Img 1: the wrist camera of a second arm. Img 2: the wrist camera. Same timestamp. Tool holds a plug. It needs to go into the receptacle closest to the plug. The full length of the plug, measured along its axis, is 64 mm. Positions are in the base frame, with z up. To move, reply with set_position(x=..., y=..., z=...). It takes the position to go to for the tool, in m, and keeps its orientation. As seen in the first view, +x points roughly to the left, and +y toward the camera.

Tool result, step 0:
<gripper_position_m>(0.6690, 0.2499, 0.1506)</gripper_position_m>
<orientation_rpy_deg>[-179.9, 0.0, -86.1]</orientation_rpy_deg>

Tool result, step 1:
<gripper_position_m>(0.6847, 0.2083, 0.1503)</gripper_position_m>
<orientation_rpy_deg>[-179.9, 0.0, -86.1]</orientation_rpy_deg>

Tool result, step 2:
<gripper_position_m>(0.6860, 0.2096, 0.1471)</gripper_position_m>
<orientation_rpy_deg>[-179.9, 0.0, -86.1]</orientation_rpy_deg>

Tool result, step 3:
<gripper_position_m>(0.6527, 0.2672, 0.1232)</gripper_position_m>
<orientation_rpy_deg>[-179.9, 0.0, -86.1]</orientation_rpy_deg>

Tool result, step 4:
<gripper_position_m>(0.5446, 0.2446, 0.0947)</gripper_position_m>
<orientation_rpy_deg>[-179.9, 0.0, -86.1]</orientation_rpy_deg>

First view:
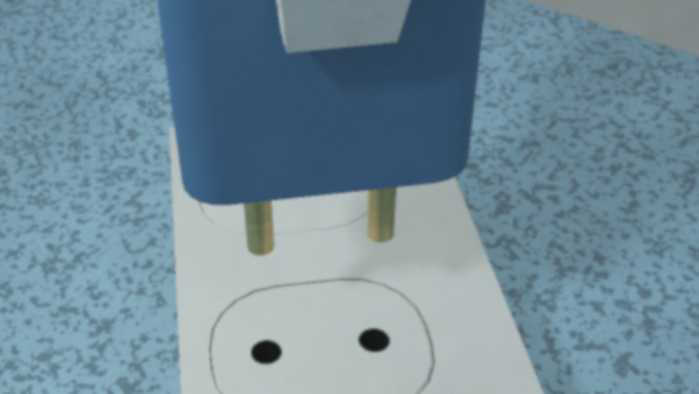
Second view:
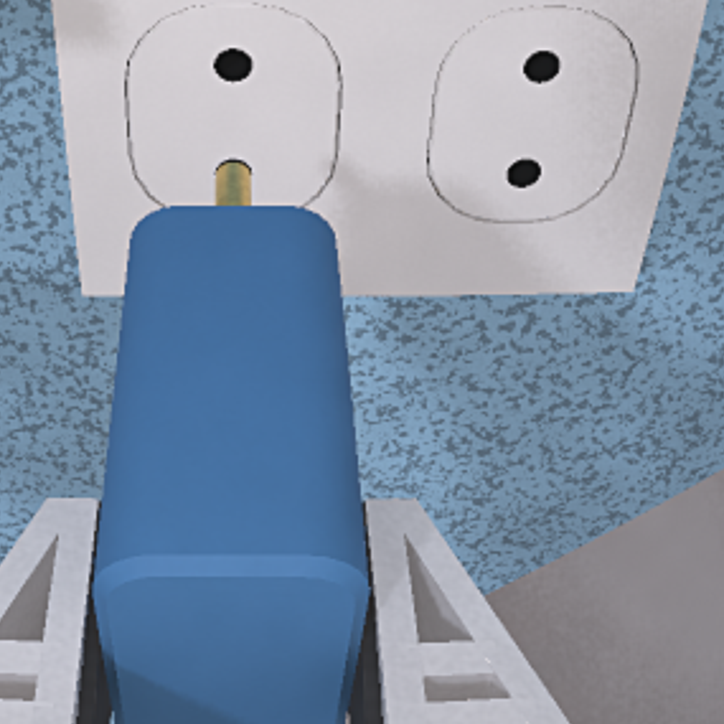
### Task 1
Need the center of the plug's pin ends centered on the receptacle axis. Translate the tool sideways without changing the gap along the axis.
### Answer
set_position(x=0.5450, y=0.2446, z=0.0947)
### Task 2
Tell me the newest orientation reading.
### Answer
[-179.9, 0.0, -86.1]
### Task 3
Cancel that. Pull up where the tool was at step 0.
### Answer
(0.6690, 0.2499, 0.1506)
